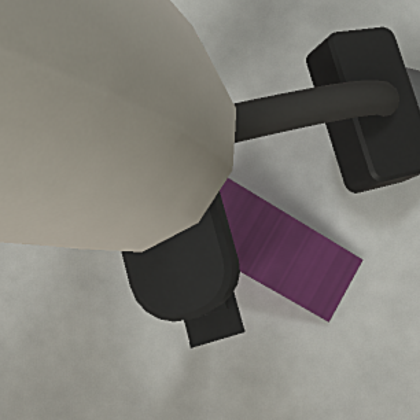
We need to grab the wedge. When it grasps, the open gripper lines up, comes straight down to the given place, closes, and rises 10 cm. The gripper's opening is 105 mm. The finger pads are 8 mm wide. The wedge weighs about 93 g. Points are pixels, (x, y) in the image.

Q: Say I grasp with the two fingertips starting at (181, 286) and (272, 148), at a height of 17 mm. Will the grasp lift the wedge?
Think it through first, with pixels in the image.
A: Way in: clear.
The fingers overlap it by 19 mm from their tips.
Width at the pads: 45 mm
Once gripped, the pads press on it head-on.
Weight: about 93 g
Center of mass: (254, 237), 22 mm horizontally from the middle of where it's gripped
The pads can hold that.
Answer: Yes
